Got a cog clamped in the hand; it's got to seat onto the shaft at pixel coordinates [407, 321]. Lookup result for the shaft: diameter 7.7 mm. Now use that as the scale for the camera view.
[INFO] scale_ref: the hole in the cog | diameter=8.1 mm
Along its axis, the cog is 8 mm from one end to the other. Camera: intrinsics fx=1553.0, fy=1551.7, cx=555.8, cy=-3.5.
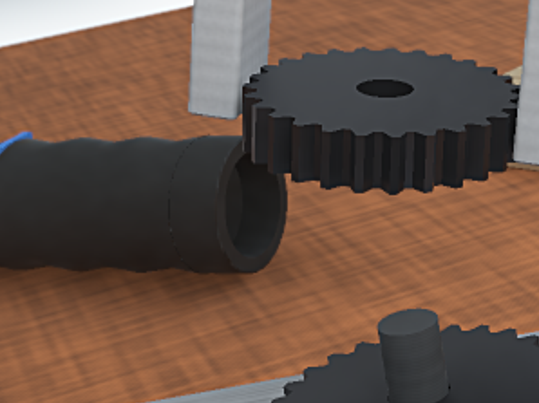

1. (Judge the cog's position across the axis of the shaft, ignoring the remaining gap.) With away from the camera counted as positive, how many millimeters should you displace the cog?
-28.2 mm

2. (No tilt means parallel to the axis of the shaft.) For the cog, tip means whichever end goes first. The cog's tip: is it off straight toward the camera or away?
Away, by 4°.

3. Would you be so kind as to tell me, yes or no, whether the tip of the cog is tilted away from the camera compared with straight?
Yes

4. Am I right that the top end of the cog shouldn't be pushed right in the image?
Yes

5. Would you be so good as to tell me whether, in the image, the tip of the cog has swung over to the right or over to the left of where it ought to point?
It has swung 10° over to the left.
